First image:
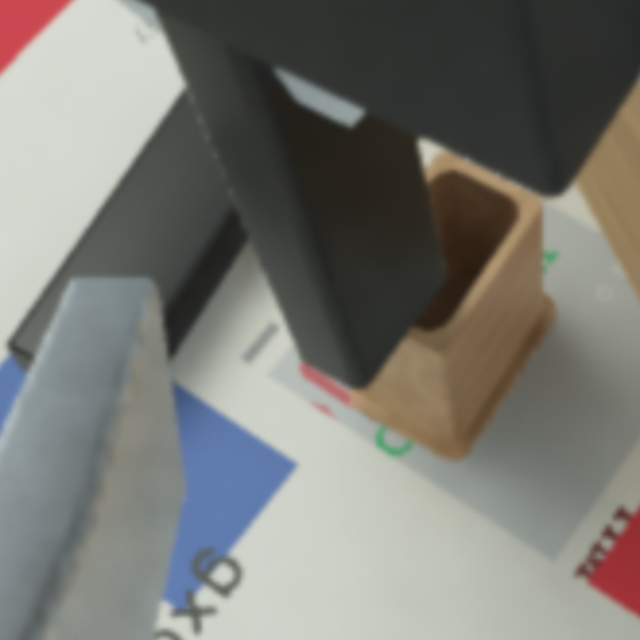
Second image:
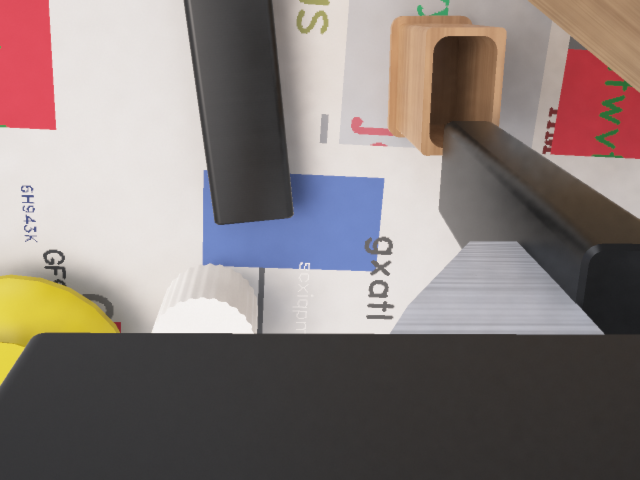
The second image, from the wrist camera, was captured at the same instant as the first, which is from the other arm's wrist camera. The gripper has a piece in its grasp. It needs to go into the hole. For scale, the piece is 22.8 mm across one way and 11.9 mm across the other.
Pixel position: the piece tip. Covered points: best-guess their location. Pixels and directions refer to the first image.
[374, 314]
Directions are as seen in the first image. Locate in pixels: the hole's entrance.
[440, 248]
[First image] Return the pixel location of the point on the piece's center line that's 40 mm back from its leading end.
[324, 155]
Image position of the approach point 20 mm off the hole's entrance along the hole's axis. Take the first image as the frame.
[431, 178]
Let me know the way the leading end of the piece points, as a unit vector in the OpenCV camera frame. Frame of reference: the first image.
[0.10, 0.50, 0.86]
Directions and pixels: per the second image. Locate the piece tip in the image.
[466, 169]
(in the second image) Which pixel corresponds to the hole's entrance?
[462, 93]
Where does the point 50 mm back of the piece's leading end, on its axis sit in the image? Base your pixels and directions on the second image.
[528, 237]
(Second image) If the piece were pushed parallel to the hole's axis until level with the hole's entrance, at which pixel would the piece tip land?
[458, 163]
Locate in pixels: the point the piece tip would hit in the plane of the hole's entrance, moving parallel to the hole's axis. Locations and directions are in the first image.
[379, 336]
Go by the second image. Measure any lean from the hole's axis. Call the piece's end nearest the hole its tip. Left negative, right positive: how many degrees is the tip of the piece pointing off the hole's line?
4°
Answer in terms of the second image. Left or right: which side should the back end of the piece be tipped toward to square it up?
Right
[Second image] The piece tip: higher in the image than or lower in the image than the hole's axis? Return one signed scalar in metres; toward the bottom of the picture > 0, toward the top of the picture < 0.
0.0167
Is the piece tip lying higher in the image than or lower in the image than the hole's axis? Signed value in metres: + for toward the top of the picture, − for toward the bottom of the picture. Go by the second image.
-0.0167
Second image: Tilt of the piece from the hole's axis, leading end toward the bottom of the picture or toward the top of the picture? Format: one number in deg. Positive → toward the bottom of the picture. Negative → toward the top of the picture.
0
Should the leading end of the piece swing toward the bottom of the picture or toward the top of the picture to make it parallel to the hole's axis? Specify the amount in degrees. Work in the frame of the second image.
0 degrees
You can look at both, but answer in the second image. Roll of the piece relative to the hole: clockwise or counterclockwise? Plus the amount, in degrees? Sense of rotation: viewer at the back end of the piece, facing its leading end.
Clockwise, 1 degree
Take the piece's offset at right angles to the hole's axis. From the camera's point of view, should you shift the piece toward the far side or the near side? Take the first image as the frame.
The far side
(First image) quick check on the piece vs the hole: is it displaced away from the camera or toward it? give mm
toward the camera, 12.6 mm
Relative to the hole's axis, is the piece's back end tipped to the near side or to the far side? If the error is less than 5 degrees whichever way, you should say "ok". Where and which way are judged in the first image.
ok
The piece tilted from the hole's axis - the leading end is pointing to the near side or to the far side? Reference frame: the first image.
Near side
